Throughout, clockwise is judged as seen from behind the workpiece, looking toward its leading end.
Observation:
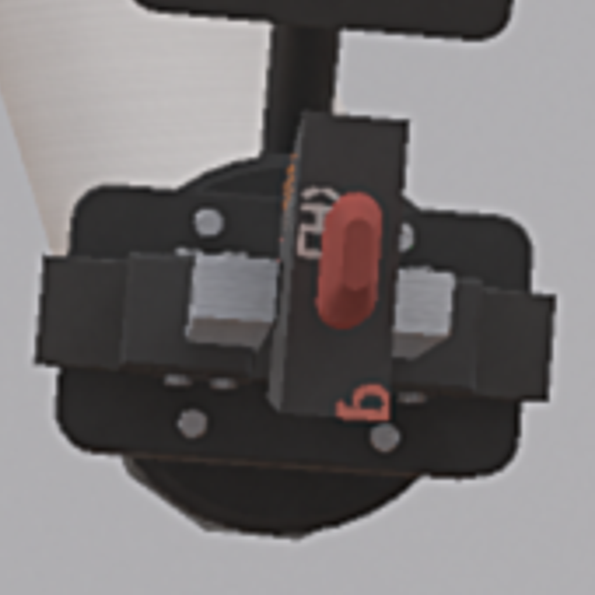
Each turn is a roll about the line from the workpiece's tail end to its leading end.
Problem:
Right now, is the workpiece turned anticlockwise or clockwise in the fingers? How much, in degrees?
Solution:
0°
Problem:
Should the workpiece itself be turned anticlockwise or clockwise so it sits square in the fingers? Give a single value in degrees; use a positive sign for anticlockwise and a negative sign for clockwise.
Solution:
0
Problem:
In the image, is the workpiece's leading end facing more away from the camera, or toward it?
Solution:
Toward
